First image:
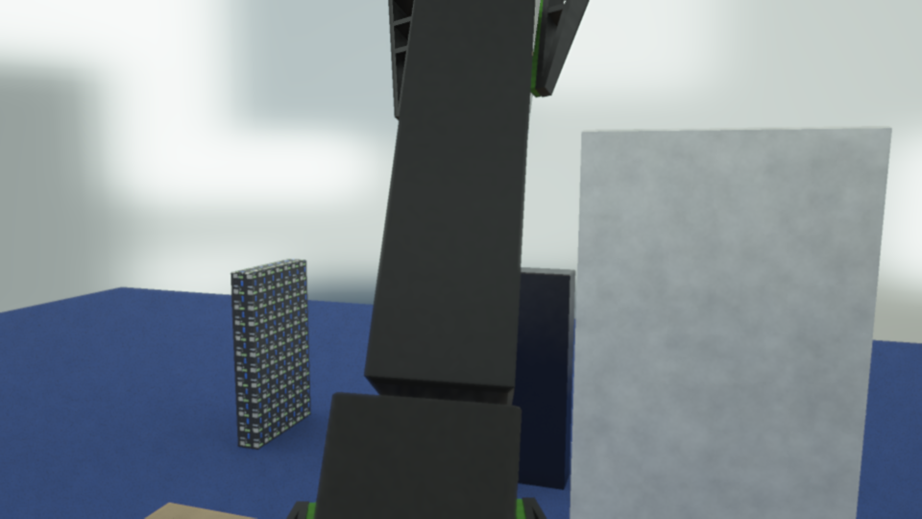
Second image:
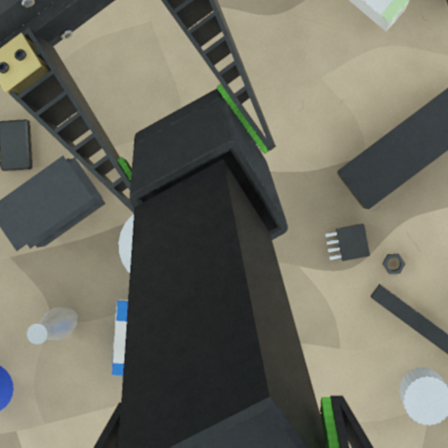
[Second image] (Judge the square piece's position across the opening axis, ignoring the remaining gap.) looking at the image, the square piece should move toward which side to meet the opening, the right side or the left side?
the right side
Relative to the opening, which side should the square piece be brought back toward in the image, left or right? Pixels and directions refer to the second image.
Right
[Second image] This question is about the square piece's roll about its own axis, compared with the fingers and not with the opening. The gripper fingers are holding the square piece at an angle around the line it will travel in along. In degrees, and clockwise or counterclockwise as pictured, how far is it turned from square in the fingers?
29 degrees, counterclockwise
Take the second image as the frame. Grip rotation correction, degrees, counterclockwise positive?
-29°
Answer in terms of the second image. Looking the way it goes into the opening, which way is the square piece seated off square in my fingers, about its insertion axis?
Counterclockwise
